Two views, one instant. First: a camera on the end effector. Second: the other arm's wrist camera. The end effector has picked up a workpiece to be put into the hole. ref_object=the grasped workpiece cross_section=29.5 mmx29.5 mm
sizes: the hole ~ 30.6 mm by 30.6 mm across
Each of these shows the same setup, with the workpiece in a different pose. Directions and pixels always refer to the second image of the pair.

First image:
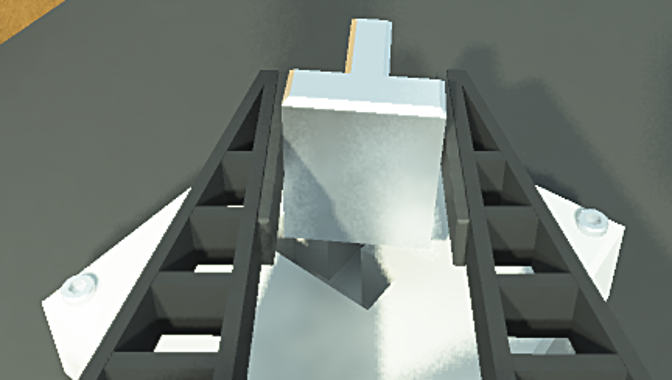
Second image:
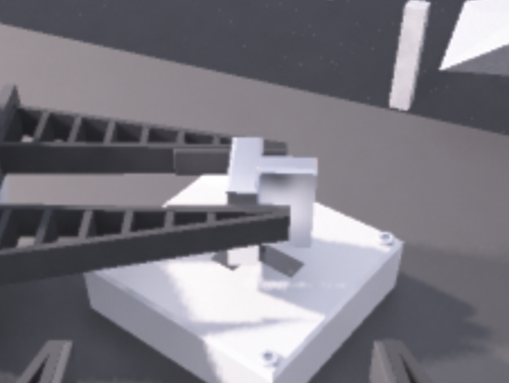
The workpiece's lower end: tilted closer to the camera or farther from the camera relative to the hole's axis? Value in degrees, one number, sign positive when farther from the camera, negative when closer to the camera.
+2.8
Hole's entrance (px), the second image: (265, 254)
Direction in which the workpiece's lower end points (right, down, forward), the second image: [0.05, 0.68, 0.73]

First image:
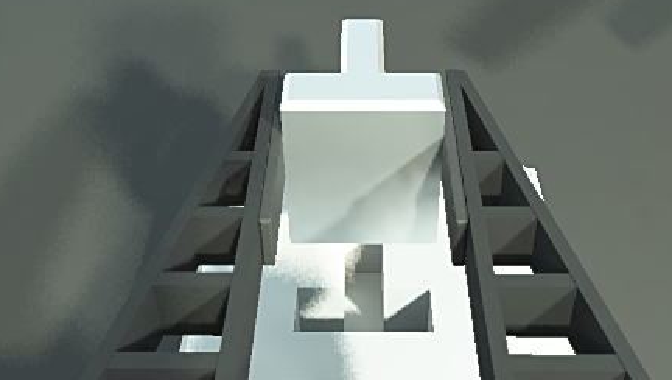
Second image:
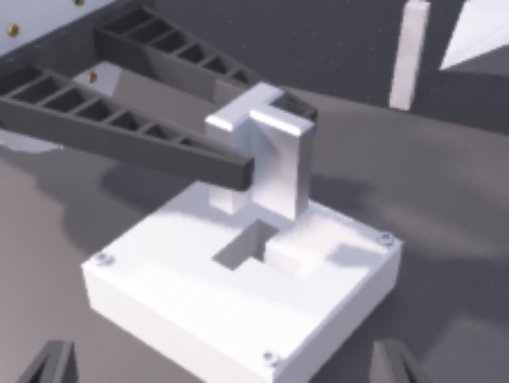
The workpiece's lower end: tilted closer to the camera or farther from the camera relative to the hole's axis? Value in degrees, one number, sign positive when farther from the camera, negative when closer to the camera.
0.0
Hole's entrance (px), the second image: (265, 254)
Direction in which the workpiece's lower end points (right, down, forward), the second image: [0.04, 0.71, 0.70]
